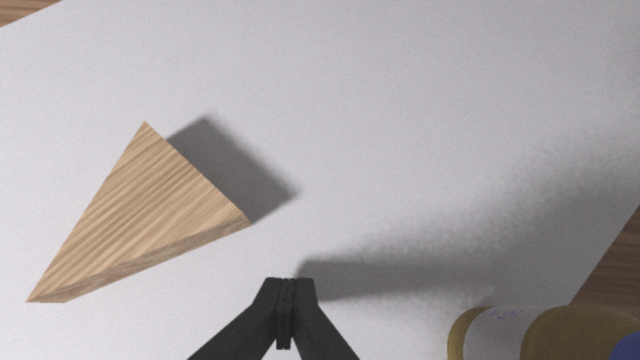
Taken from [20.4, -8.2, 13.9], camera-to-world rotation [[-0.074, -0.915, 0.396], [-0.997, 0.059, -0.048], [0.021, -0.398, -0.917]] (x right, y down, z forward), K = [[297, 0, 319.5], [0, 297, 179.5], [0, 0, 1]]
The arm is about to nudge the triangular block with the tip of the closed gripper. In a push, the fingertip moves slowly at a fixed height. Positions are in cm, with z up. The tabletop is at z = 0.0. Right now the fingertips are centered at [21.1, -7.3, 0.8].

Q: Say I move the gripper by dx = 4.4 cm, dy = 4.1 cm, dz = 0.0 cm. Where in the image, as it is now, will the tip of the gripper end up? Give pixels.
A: [196, 200]

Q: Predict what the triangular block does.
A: It slides, and turns counterclockwise by about 30° (seen from above).

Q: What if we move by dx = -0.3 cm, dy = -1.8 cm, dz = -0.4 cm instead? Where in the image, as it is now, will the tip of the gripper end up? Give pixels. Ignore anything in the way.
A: [333, 299]
